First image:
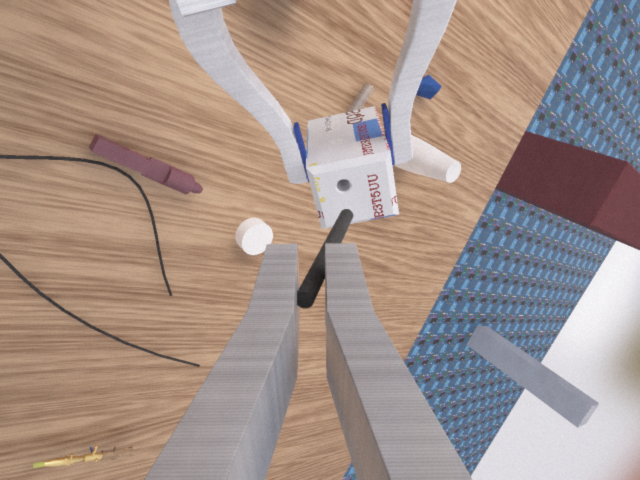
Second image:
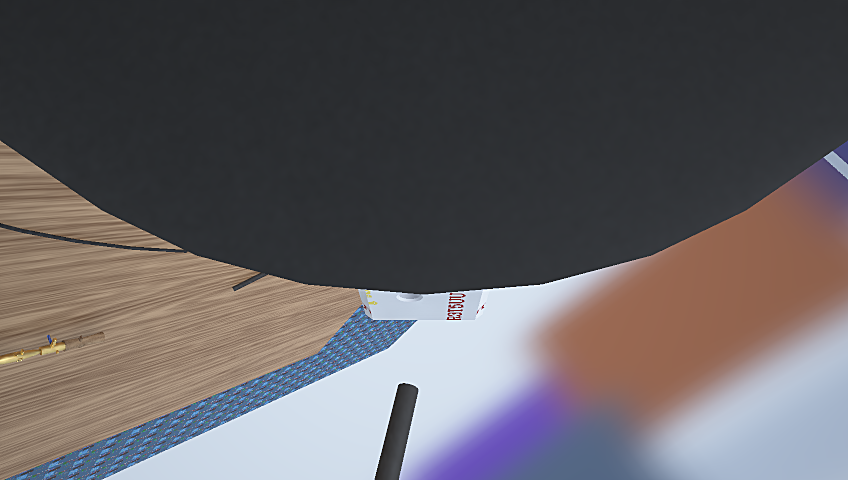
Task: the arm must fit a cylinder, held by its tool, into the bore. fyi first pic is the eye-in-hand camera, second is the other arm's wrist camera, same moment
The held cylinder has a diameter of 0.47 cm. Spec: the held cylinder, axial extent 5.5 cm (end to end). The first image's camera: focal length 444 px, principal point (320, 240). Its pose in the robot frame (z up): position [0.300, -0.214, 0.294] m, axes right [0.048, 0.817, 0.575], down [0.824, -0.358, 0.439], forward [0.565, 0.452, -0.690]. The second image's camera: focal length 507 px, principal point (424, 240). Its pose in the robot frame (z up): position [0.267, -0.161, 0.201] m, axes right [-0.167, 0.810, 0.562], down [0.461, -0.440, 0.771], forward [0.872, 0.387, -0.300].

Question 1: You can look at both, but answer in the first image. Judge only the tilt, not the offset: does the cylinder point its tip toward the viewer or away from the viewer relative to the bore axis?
Away
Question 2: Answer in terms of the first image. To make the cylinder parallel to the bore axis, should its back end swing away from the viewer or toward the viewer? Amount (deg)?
Away, 11°
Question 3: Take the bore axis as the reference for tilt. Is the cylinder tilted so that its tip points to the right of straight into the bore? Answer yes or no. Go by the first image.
yes
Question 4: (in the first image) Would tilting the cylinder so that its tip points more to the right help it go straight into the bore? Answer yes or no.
no
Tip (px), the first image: (346, 215)
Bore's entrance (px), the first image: (343, 186)
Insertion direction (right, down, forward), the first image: [-0.01, -0.57, 0.82]
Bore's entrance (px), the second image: (409, 297)
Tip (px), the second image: (408, 388)
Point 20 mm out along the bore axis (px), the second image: (408, 382)
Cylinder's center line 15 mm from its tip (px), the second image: (391, 458)
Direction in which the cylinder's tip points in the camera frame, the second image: [0.20, -0.75, 0.63]
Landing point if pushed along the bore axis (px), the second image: (409, 297)
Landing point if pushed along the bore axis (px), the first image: (343, 186)
